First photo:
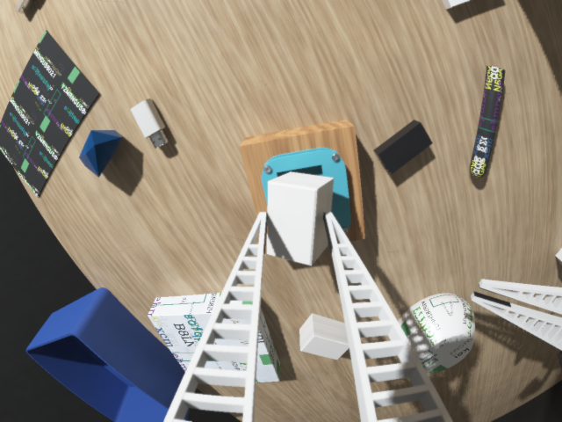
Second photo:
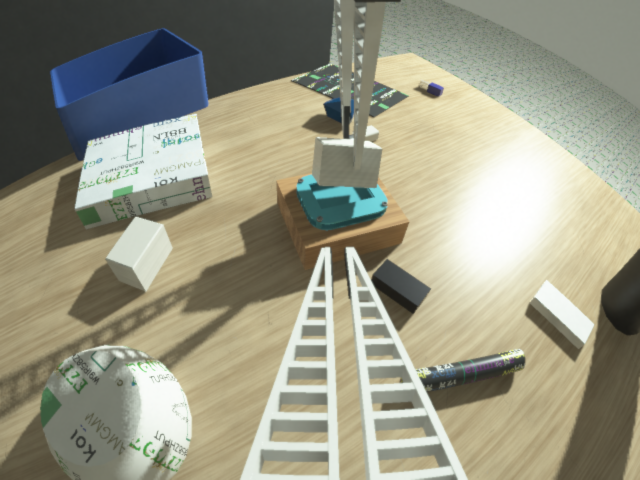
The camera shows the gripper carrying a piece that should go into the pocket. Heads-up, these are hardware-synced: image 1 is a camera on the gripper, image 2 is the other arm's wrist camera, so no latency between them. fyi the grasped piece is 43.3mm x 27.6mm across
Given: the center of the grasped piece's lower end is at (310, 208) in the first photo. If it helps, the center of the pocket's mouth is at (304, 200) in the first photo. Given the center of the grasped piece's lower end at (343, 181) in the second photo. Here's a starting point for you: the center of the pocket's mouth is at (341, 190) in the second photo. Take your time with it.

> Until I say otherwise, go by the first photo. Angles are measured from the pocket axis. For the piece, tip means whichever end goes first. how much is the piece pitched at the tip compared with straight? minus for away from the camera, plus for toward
-12.0°
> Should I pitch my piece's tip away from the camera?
No.
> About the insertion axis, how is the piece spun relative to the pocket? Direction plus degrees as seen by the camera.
CW 11.1°
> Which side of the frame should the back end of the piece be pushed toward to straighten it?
Right
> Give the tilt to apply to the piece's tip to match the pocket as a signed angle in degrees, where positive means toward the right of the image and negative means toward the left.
-23.7°
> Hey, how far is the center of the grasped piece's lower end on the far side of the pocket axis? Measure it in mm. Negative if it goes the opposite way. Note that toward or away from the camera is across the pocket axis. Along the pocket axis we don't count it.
0.9
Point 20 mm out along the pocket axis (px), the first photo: (306, 214)
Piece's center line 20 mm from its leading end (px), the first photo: (297, 218)
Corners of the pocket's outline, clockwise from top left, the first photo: (276, 172), (321, 164), (330, 226), (289, 232)
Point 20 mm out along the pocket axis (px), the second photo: (344, 170)
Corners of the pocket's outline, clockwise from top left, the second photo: (308, 184), (359, 173), (375, 197), (321, 209)
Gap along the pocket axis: 11.4 mm
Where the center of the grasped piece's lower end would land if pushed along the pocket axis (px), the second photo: (341, 193)
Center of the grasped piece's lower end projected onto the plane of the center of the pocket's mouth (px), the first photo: (308, 201)
